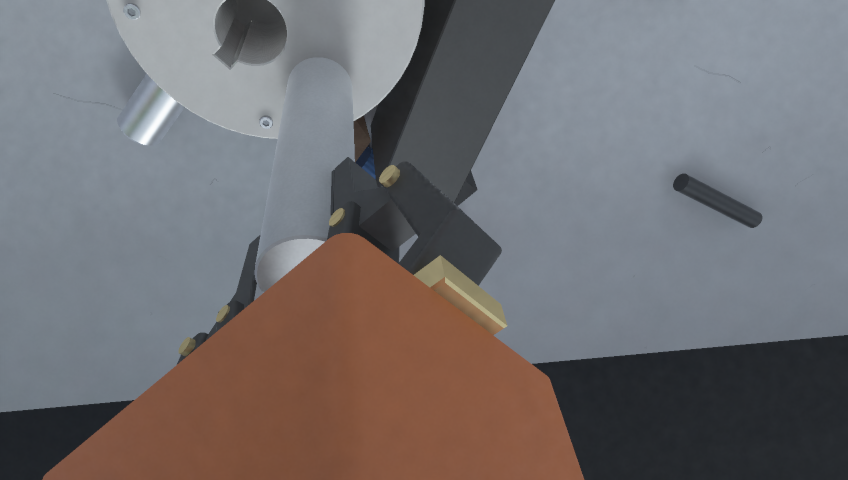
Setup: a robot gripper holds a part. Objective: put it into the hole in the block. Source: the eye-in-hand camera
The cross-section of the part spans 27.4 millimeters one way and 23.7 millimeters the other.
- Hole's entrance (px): (251, 30)
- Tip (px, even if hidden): (320, 87)
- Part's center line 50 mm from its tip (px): (315, 157)
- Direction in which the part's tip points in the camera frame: [-0.11, -0.62, 0.77]
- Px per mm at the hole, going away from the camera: 2.8
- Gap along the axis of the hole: 2.1 mm
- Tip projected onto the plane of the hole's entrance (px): (320, 85)
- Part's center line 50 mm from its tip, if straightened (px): (316, 156)
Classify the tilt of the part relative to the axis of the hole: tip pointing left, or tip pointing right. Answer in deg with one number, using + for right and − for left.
0
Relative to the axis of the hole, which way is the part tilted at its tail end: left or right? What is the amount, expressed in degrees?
0 degrees
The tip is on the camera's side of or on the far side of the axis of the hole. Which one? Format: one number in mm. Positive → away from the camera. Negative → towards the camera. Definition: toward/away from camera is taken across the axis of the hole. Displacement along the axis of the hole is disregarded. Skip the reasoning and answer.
+13.5
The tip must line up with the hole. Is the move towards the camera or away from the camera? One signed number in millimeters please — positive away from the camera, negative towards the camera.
-13.5
